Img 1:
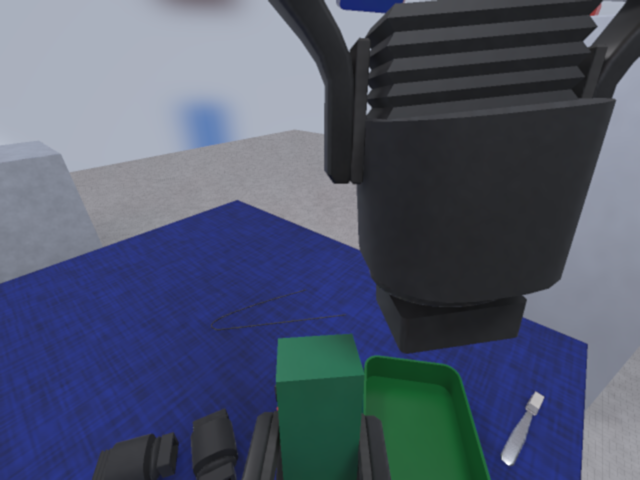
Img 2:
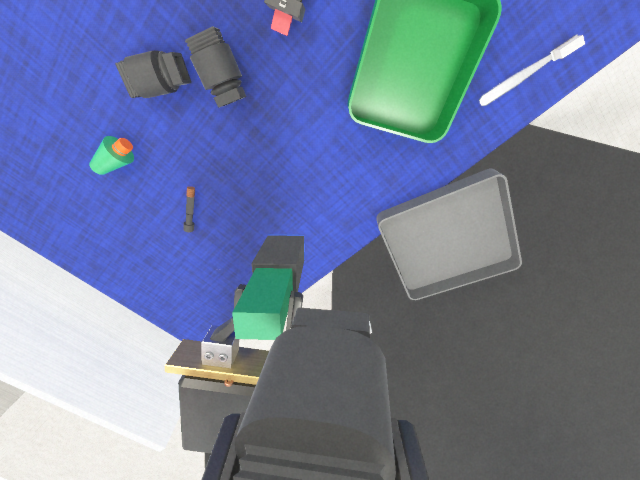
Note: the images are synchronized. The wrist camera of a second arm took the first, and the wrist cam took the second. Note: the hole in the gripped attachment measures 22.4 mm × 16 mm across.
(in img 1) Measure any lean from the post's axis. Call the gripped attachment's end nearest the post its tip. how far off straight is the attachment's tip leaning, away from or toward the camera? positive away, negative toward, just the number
+4°
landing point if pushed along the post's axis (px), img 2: [332, 321]
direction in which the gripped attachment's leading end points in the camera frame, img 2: [0.13, -0.41, 0.90]
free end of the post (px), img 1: [318, 355]
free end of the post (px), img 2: [257, 326]
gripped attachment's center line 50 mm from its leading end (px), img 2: [313, 464]
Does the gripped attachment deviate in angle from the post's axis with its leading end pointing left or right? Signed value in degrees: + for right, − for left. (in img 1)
4
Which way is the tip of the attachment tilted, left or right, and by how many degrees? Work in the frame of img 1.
Right, 4 degrees
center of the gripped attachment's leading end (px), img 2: [332, 332]
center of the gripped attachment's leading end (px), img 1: [438, 315]
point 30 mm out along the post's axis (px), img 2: [236, 381]
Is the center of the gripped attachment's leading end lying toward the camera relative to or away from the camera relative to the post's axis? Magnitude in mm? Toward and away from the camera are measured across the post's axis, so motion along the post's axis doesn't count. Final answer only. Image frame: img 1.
away, 15 mm
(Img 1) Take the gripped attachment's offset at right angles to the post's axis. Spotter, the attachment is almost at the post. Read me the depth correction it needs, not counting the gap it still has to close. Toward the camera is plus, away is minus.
+15 mm
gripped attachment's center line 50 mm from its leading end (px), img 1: [459, 119]
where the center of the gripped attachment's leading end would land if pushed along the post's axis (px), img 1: [434, 336]
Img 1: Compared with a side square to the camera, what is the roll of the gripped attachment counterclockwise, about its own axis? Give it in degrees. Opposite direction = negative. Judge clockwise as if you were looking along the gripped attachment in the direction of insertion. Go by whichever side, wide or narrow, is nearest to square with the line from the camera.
30
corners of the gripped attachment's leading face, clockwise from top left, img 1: [374, 297], [467, 284], [521, 338], [401, 355]
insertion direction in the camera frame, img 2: [0.04, -0.37, 0.93]
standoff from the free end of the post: 7 mm
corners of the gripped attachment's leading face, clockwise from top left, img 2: [296, 306], [369, 312], [365, 356], [298, 349]
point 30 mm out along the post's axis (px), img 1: [317, 250]
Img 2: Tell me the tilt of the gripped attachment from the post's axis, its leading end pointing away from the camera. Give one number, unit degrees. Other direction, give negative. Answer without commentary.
-4
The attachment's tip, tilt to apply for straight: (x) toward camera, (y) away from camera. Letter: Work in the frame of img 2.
y
